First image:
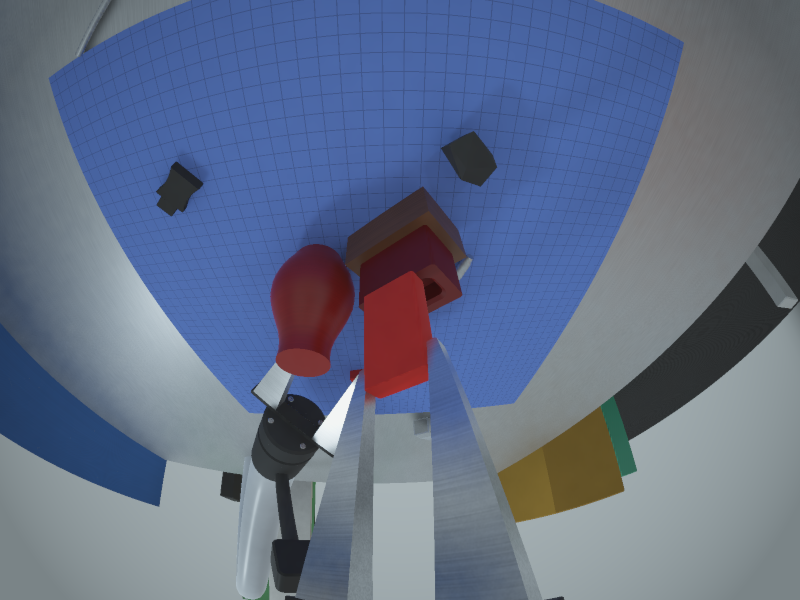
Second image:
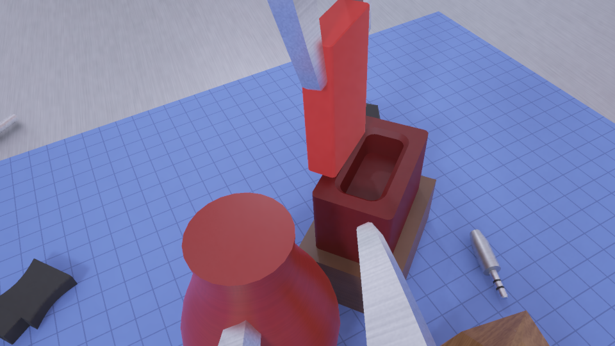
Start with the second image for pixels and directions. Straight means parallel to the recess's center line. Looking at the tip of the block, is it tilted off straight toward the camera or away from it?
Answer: Toward
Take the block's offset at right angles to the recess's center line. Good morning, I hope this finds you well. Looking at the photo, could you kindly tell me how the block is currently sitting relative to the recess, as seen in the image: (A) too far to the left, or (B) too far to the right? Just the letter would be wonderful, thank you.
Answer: A
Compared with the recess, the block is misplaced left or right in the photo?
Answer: Left
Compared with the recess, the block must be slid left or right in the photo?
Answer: Right
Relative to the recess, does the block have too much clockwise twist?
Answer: Yes.
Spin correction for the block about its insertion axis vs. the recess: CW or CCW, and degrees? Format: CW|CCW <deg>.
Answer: CCW 3
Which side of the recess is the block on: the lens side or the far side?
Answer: the far side
